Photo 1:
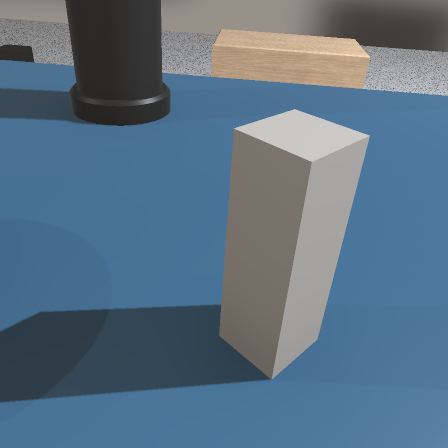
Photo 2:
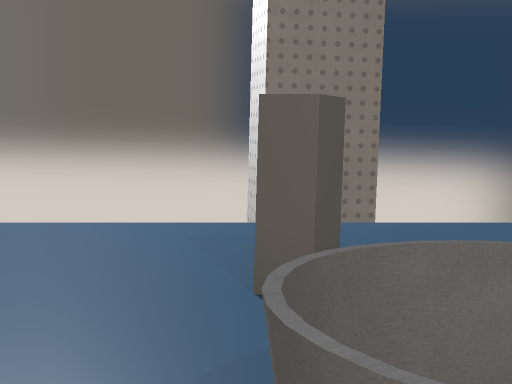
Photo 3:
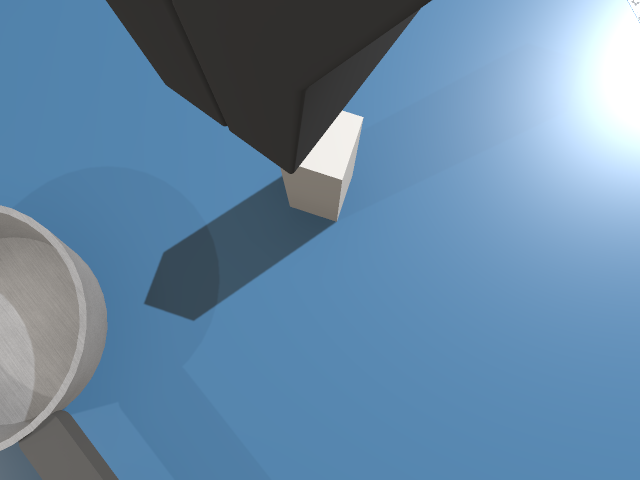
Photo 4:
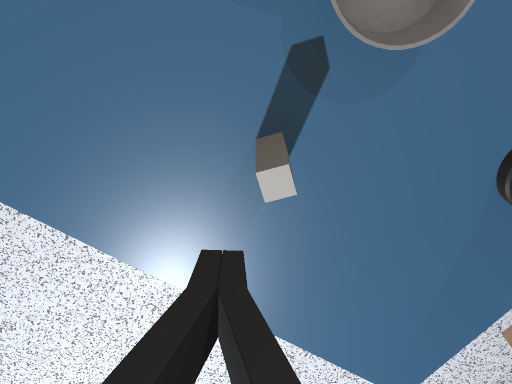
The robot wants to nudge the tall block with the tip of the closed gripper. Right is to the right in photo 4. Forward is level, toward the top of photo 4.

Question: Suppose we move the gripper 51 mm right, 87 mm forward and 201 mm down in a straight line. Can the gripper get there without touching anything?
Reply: Yes.
